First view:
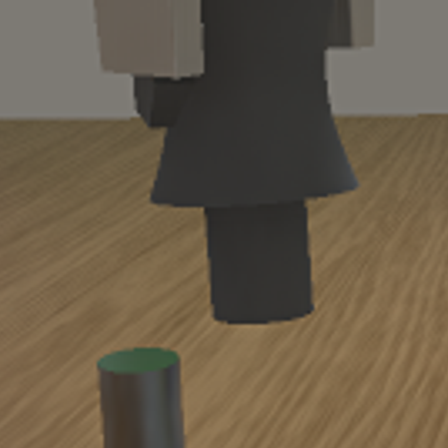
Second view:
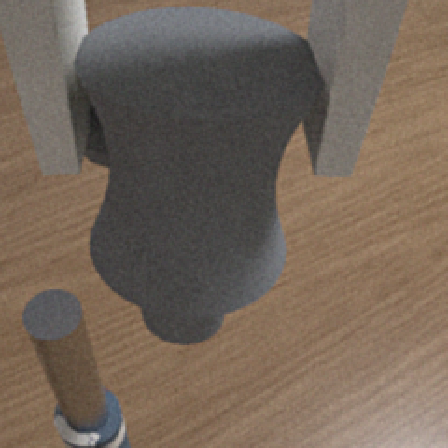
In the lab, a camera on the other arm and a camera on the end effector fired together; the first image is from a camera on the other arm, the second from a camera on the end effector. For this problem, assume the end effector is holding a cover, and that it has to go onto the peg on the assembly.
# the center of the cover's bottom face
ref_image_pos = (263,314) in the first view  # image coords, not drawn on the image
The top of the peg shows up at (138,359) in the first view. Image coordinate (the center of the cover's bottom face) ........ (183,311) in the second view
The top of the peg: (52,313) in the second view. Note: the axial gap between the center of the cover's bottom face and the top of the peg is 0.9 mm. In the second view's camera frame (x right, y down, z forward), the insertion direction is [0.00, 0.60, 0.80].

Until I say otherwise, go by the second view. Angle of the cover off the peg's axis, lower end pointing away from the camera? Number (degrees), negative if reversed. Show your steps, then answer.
If it were straight, the cover would be seen about 34° from end-on
It's seen about 38° from end-on
Its upper end leans 38 - 34 = 4° further from the camera, so its lower end points nearer to the camera
Answer: -4
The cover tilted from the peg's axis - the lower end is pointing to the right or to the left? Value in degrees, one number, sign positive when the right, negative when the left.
-4
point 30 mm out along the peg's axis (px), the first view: (126,186)
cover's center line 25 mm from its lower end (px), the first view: (253,178)
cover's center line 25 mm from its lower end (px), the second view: (189,230)
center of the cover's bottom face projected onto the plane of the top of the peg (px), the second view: (183,313)
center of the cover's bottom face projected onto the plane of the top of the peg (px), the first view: (263,319)
